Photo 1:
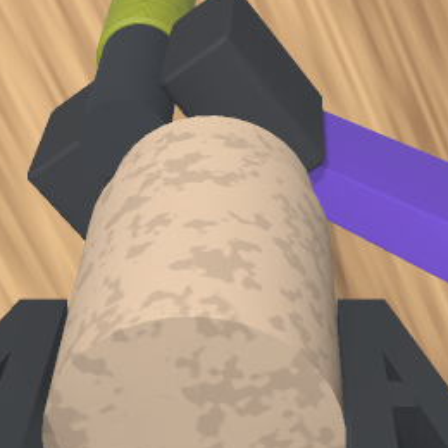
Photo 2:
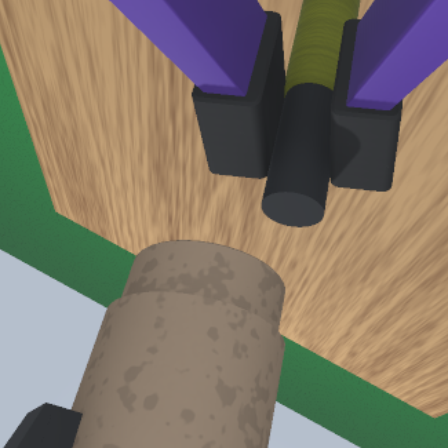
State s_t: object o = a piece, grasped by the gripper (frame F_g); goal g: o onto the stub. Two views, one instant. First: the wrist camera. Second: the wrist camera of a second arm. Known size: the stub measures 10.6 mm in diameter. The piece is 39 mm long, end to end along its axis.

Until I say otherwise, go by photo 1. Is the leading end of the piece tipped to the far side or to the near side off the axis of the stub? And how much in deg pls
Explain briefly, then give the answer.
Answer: If it were straight, the piece would be seen about 29° from end-on
It's seen about 29° from end-on
Its rear end leans 29 - 29 = 0°
=> 0°

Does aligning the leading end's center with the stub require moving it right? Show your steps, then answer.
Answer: Leading end at (212, 208), stub at (123, 140)
Gap along the axis ≈ 16.7 mm
Pushed straight on, it lands at (217, 138)
Its miss has a component of 92.5 px right
Scale that way ≈ 8.56 px/mm
Offset = 92.5 / 8.56 = 10.8 mm
=> No

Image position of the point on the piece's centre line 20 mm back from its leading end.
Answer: (204, 312)

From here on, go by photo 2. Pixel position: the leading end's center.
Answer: (210, 278)

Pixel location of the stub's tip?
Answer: (292, 210)

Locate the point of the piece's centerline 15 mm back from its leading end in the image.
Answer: (182, 384)

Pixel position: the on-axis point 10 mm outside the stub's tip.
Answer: (282, 264)

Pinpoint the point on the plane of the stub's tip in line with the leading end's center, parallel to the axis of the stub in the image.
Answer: (235, 182)

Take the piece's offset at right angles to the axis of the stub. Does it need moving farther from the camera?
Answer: Yes.

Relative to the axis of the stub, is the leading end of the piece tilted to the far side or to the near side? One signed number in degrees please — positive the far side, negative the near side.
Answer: 0
